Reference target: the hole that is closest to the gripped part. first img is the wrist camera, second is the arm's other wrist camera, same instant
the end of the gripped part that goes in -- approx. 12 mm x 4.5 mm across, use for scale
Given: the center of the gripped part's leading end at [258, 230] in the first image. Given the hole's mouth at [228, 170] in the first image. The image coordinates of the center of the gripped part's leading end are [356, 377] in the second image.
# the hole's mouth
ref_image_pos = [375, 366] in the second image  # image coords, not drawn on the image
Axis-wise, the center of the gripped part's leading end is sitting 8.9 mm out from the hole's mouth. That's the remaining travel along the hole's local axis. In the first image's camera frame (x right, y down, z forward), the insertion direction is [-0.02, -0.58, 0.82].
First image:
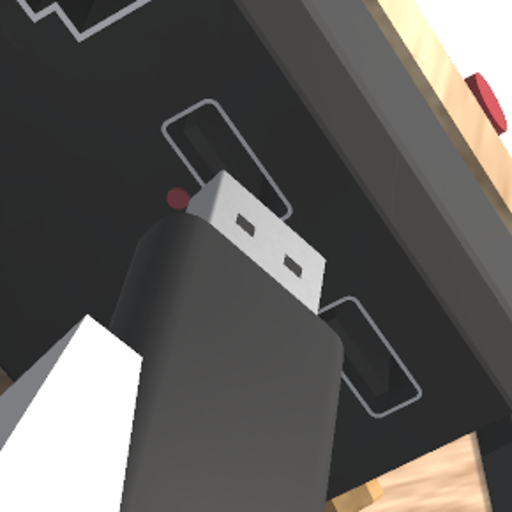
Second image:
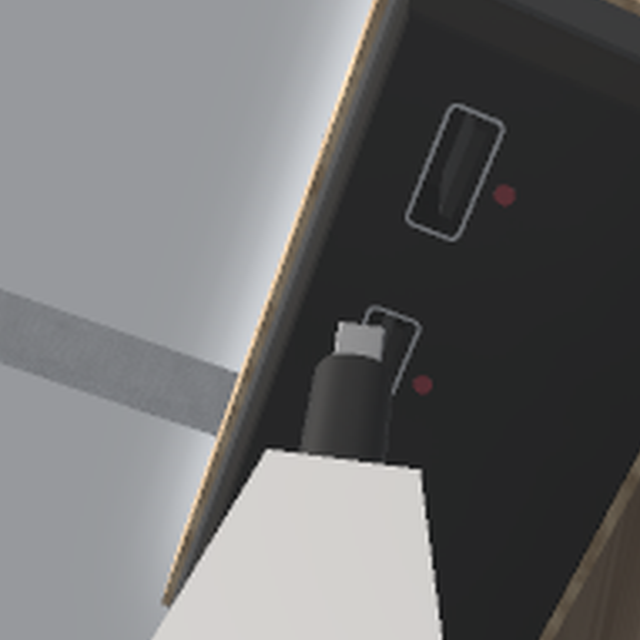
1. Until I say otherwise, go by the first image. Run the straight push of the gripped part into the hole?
Not yet. Twist the gripped part 14.0 degrees clockwise, as seen from its tail end. Shift the gripped part 0.36 cm left. Then guide it straight in.
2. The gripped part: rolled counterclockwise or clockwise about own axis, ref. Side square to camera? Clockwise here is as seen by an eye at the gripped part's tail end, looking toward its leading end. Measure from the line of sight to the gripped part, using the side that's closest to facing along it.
Clockwise
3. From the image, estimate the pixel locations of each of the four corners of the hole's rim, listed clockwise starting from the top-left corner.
[163, 127], [211, 100], [290, 212], [243, 237]
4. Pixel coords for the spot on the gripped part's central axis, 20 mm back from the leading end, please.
[230, 353]
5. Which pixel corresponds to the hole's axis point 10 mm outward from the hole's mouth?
[216, 223]
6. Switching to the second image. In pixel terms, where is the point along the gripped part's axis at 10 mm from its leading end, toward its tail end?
[349, 428]
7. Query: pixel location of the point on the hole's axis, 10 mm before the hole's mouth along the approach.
[369, 412]
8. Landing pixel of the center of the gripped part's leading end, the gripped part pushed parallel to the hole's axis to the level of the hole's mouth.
[363, 336]
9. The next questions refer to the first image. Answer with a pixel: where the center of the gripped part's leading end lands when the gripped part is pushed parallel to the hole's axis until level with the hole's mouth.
[267, 182]
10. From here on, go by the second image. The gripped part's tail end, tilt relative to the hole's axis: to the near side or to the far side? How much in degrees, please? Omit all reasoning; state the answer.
1.2 degrees to the far side
